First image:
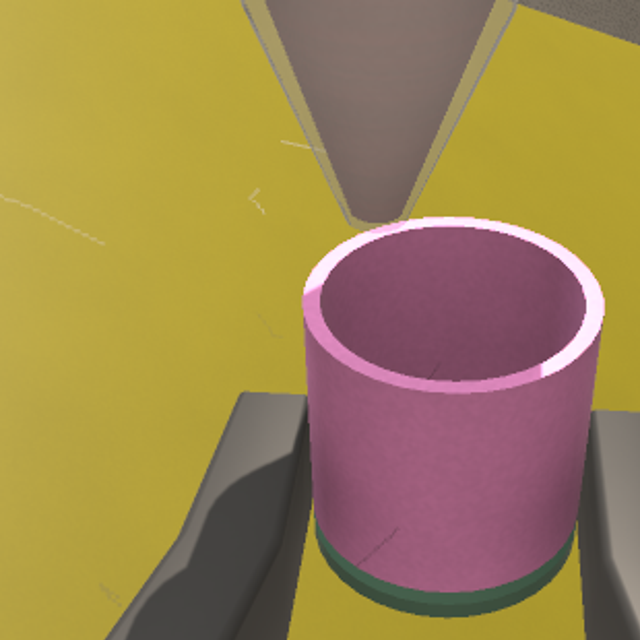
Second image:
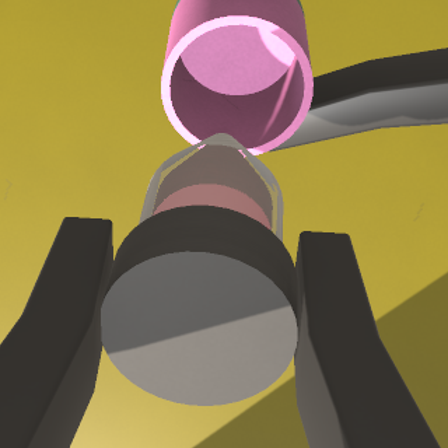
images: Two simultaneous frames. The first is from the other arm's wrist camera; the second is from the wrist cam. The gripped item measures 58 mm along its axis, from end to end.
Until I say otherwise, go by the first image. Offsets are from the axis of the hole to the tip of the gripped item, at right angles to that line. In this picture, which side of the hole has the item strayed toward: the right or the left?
It has strayed toward the left.
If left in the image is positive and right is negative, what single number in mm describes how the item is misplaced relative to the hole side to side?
+8 mm
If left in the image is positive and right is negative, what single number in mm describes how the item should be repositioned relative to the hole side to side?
-8 mm
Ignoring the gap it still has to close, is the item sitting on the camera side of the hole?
No
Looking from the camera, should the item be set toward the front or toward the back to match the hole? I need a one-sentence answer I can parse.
It should be set toward the front.
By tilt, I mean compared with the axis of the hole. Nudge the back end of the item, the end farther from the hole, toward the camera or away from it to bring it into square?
Toward the camera
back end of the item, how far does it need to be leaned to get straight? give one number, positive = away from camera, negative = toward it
-2°
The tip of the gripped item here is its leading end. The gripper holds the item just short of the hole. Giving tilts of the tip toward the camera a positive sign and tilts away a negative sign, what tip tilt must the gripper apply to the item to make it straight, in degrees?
-2°
